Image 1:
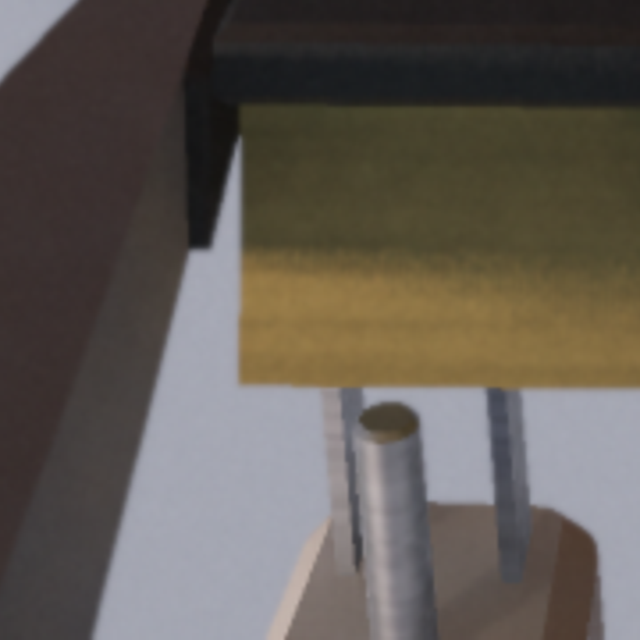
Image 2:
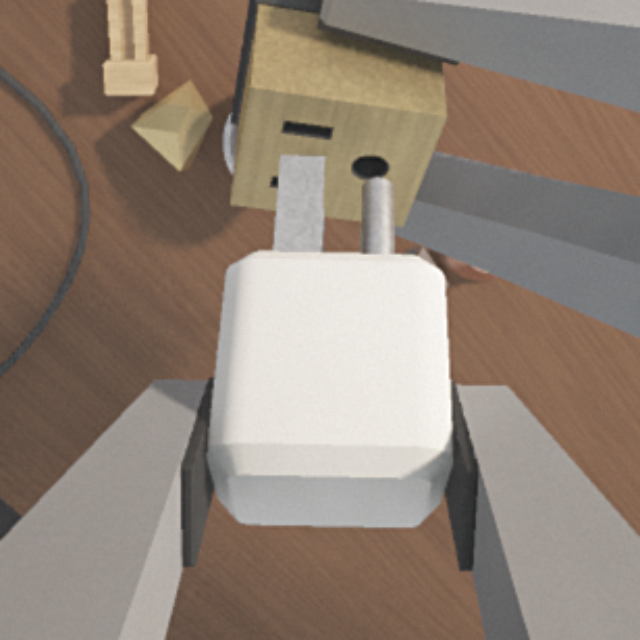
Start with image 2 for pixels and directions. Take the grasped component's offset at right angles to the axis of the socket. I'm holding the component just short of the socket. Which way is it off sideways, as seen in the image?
Right.

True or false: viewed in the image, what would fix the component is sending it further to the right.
False

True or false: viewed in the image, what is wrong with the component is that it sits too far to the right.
True

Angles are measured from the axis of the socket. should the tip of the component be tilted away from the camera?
yes

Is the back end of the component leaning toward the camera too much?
No

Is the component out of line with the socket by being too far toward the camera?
Yes

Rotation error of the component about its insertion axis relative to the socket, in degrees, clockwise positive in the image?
-10.2

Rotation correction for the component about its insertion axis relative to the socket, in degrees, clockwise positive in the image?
+10.2

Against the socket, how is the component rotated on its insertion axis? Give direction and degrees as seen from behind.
Anticlockwise 10.2°
